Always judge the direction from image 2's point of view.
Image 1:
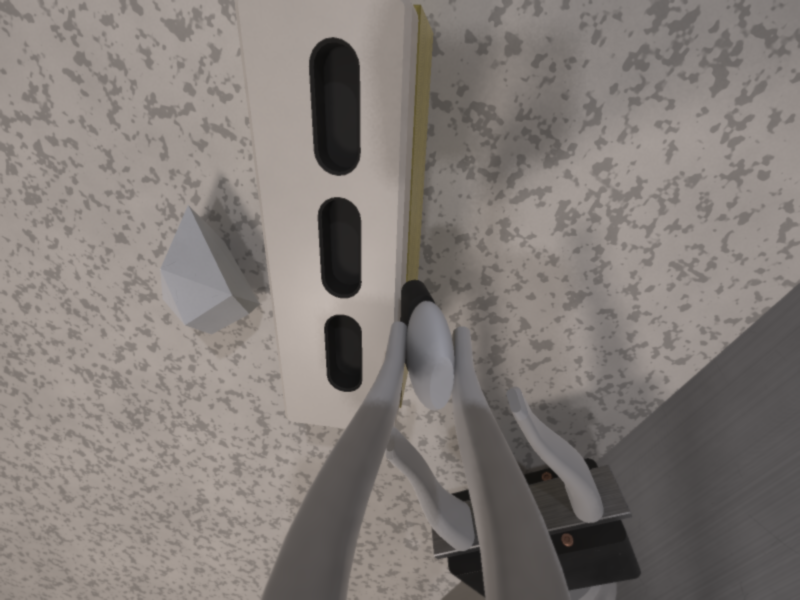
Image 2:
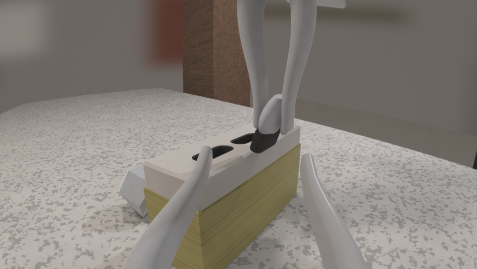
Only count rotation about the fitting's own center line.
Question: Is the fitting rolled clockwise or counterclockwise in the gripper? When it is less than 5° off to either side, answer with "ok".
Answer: ok
